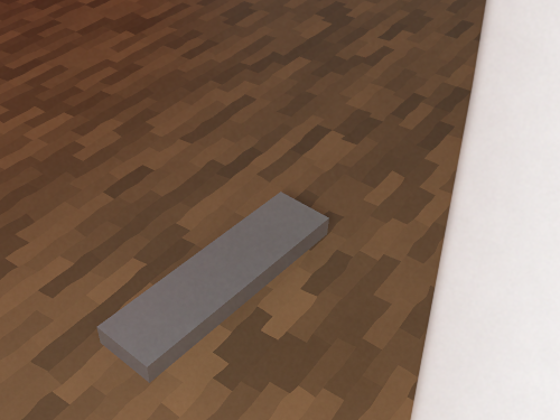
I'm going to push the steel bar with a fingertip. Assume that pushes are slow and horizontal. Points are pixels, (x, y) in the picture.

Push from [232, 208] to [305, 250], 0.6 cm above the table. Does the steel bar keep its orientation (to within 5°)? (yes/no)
no
